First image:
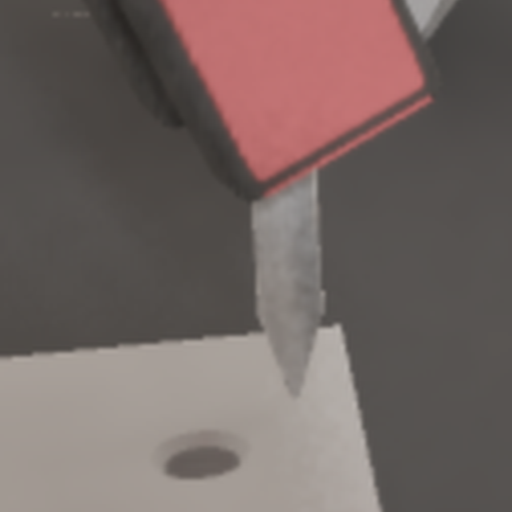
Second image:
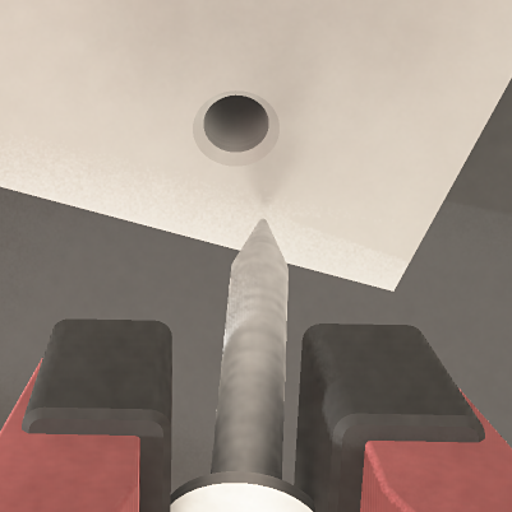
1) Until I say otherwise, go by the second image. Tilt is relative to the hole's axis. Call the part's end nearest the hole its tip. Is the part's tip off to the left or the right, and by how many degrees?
The right, 3°
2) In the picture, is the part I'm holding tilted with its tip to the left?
No
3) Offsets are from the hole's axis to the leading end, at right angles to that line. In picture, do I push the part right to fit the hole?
No
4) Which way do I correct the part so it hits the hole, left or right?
left
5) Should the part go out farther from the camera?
No
